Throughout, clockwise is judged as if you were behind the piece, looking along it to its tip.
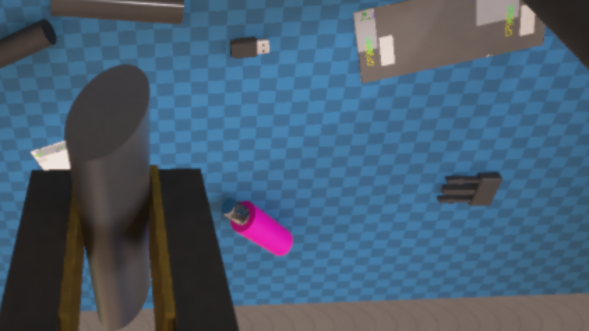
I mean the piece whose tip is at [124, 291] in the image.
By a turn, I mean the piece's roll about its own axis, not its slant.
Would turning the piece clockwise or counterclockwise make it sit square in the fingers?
Counterclockwise
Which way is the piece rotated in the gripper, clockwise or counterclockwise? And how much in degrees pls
29° clockwise
